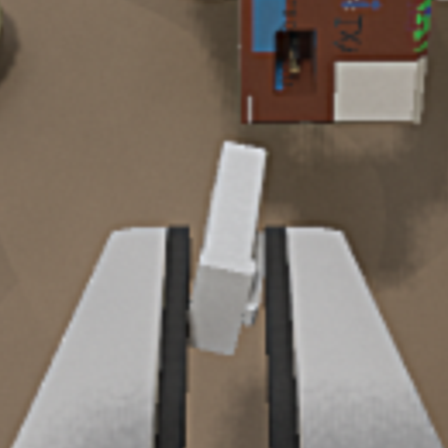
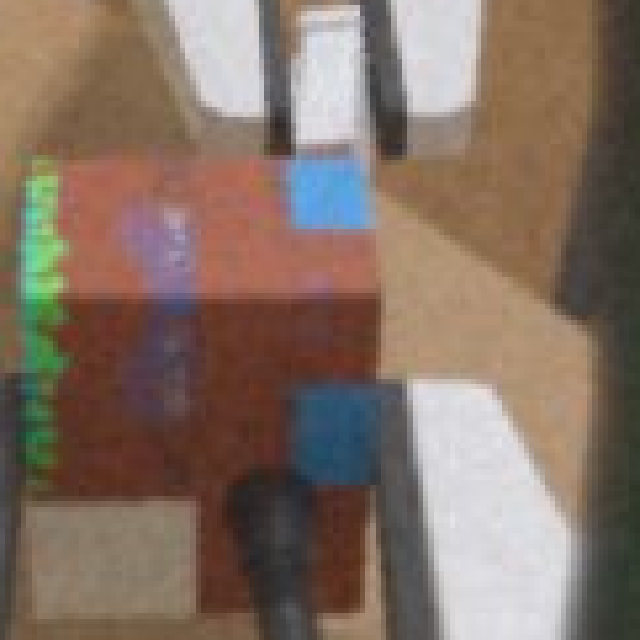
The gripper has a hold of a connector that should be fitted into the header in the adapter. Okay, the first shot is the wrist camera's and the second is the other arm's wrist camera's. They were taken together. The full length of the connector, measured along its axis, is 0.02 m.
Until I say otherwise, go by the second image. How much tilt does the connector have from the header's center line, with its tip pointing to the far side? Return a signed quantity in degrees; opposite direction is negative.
-1
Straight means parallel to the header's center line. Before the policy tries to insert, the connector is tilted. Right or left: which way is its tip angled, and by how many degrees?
Left, 6 degrees
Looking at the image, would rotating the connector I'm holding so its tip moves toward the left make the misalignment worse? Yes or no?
Yes
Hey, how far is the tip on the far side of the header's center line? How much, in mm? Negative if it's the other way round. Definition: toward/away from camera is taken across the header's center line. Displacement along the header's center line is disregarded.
+1.7
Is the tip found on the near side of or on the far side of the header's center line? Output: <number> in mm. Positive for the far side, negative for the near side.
+1.7
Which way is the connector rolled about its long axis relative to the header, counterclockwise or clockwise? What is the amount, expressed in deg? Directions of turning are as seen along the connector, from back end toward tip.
clockwise, 10°
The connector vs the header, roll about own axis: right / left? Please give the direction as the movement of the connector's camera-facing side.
left
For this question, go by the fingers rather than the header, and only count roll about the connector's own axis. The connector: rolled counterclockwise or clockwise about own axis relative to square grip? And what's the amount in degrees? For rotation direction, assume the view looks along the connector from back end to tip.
clockwise, 10°
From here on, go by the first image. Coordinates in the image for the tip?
(238, 177)
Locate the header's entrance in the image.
(295, 63)
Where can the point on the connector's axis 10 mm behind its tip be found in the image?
(227, 241)
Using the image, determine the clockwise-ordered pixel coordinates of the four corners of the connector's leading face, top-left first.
(224, 139), (267, 148), (251, 214), (209, 205)
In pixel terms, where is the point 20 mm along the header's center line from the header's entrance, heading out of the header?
(303, 169)
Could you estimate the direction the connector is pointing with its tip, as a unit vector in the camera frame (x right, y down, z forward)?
[0.12, -0.56, 0.82]
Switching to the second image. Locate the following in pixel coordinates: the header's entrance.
(258, 345)
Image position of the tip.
(332, 190)
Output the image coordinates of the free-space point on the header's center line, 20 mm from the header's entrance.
(245, 184)
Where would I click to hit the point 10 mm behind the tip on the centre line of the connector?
(335, 122)
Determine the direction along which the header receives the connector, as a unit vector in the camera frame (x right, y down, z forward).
[0.01, 0.50, -0.86]
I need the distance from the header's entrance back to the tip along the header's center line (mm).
20.3 mm
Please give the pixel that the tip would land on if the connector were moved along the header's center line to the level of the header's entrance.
(355, 354)
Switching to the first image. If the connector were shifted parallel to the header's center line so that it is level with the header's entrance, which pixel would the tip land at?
(236, 69)
